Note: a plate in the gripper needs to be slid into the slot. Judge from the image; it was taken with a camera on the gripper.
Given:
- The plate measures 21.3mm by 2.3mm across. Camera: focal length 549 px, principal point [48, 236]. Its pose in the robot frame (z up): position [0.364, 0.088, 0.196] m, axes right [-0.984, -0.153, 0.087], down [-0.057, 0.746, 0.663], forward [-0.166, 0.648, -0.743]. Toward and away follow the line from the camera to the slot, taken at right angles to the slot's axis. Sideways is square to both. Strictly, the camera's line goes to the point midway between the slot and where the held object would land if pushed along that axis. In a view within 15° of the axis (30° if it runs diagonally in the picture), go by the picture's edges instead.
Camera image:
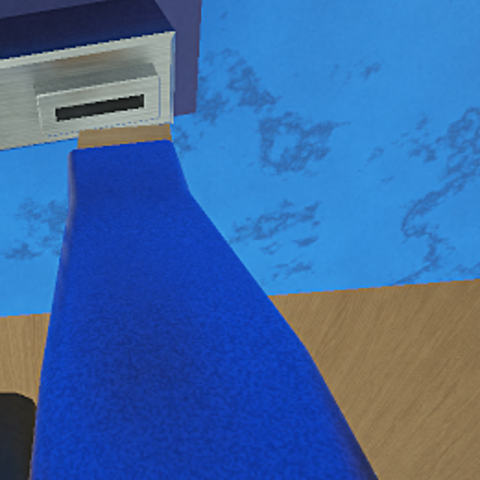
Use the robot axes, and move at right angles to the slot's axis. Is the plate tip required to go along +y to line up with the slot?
yes
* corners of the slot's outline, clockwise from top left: [54, 108], [143, 94], [143, 107], [56, 121]
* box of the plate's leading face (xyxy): [79, 123, 169, 138]
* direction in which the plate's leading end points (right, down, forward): [0.11, -0.62, 0.78]

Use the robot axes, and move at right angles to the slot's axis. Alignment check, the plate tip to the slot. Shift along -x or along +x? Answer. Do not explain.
+x

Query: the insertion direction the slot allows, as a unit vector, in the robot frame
[0.00, 0.00, -1.00]

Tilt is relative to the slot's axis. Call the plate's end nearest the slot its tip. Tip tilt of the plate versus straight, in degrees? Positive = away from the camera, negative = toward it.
+7°

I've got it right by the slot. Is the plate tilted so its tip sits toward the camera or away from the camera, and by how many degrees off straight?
Tip away from the camera, 7°
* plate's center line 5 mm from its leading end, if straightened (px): [128, 142]

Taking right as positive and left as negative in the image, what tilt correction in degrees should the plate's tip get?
-9°

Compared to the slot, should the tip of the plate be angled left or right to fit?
Left.

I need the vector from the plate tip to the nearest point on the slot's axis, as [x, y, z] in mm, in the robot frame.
[3.7, 1.2, 0.0]

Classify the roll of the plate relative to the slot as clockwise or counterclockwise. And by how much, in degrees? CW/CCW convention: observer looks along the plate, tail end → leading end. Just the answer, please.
0°
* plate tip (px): [124, 130]
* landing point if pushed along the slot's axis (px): [114, 105]
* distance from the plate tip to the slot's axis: 3.9 mm
